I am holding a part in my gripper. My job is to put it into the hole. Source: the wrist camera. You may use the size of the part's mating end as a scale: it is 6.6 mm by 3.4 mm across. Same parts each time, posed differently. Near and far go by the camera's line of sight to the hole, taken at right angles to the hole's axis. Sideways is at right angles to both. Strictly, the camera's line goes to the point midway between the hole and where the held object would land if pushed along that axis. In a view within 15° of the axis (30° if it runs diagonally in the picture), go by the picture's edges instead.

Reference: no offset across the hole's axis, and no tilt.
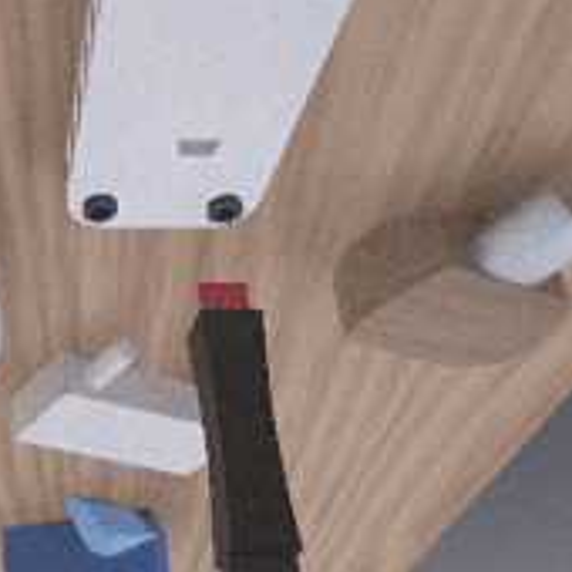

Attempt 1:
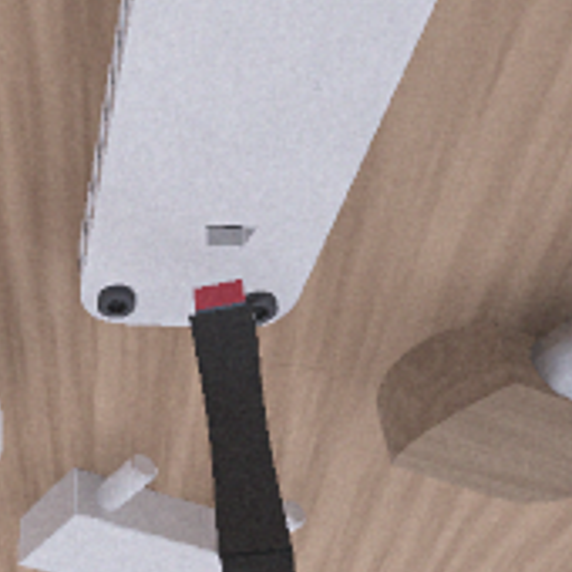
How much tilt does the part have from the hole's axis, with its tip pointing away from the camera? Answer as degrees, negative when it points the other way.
-9
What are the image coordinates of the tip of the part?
(218, 290)
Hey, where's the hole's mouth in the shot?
(228, 235)
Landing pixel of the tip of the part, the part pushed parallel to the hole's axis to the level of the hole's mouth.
(215, 271)

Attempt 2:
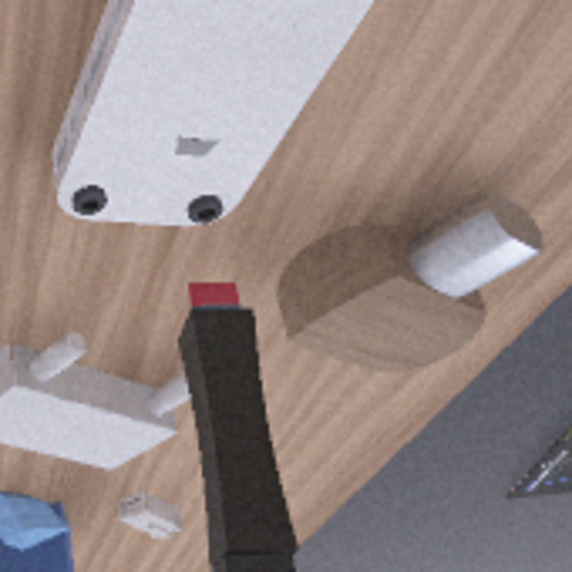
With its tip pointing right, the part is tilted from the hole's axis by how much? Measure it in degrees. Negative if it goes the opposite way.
2
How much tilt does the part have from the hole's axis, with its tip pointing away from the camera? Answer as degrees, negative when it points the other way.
1
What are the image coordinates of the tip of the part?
(208, 290)
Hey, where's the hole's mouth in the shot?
(194, 147)
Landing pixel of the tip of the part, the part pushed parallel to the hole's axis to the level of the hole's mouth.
(177, 134)

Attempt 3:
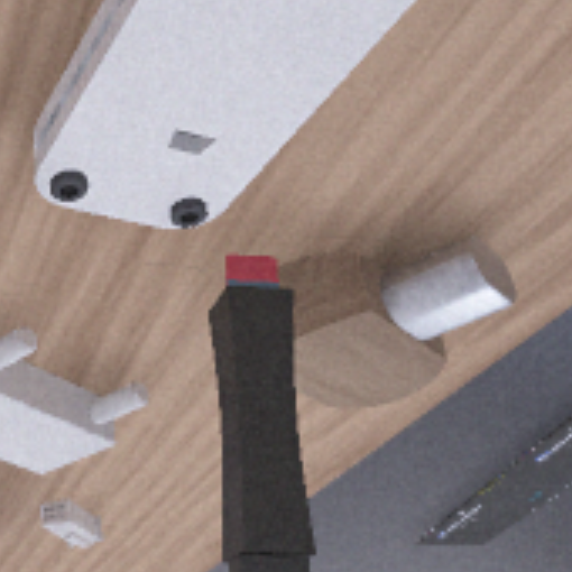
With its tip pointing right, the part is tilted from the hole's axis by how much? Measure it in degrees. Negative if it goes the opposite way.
3
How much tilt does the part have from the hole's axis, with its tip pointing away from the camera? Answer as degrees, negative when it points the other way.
-6
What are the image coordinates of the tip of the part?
(246, 261)
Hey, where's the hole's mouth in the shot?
(189, 142)
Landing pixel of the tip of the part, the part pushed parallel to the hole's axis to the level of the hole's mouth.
(228, 133)

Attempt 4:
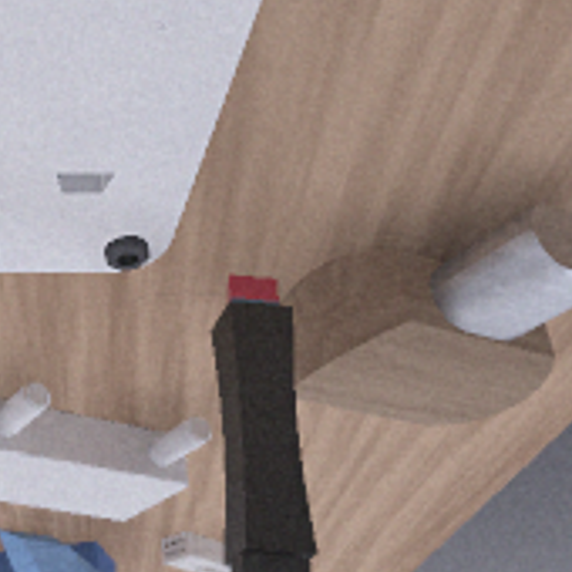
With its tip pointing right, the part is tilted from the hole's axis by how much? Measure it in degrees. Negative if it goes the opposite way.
3
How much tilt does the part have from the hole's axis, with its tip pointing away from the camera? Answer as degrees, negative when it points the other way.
1
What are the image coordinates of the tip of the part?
(248, 283)
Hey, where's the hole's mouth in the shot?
(84, 183)
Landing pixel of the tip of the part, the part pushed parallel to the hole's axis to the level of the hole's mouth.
(247, 276)

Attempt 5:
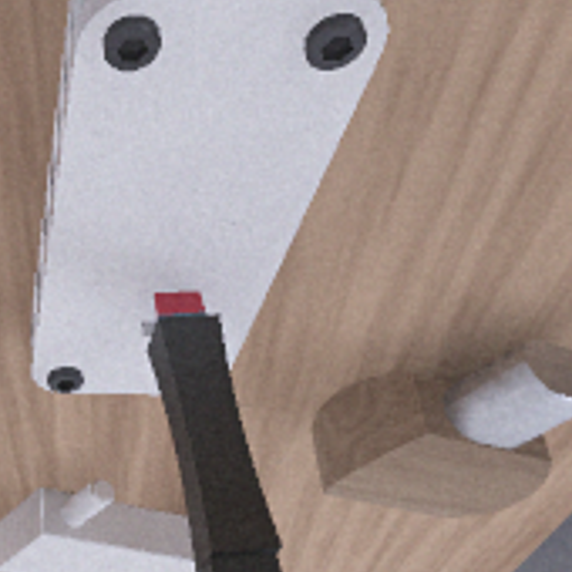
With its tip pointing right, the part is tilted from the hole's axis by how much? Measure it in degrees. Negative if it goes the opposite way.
-5
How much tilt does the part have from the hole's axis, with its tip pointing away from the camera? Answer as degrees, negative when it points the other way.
-2
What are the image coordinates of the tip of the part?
(173, 299)
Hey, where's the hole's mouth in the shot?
(161, 329)
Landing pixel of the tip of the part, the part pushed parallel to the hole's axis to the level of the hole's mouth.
(173, 296)

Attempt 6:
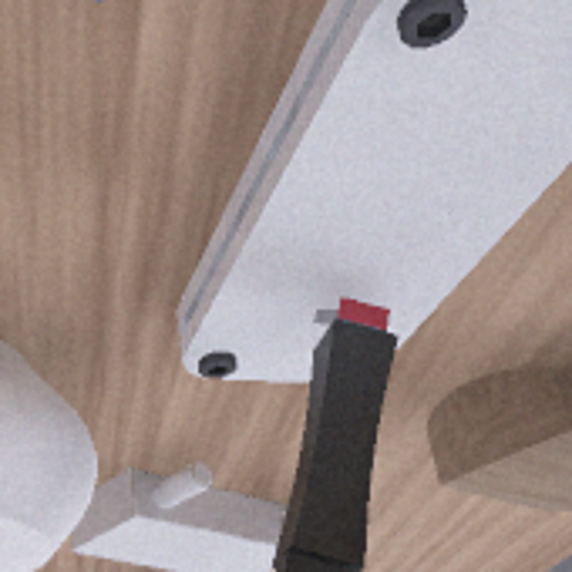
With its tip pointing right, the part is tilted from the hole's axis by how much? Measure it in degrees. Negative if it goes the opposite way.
16
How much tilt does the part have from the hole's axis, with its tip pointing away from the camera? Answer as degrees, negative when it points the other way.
9
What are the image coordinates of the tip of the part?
(360, 309)
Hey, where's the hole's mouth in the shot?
(335, 317)
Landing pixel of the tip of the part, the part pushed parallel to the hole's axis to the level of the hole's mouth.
(358, 298)

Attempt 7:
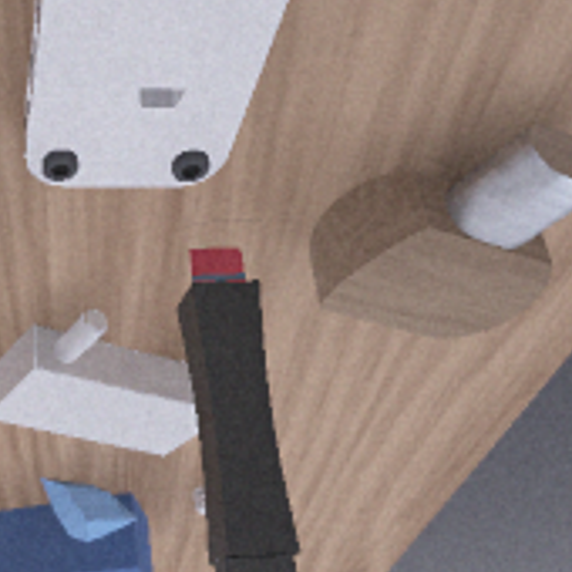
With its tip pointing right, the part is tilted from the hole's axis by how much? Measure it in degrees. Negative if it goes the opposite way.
0
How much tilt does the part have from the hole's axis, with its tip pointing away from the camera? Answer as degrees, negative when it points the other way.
-11
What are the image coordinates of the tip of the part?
(210, 253)
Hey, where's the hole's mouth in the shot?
(160, 98)
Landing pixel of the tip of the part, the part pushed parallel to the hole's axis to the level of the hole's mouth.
(187, 88)
